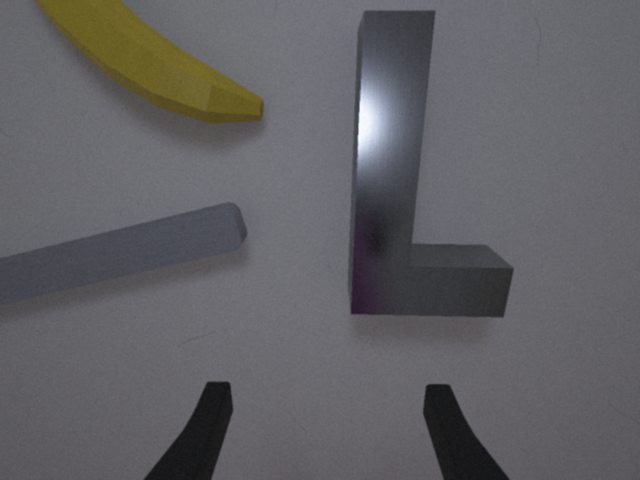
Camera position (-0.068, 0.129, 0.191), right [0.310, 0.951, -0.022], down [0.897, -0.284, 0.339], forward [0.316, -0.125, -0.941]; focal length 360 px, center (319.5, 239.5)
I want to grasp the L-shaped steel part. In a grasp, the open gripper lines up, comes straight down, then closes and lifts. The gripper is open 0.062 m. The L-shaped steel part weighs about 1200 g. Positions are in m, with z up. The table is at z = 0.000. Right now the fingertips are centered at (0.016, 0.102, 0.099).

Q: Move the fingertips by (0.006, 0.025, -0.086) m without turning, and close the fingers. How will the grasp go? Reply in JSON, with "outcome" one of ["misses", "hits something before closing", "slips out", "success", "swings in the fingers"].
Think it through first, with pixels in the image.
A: Open fingertips: (318, 276) and (432, 276)
Their height above the table: 0.013 m
Way in: a finger hits the L-shaped steel part at (456, 302).
Answer: {"outcome": "hits something before closing"}
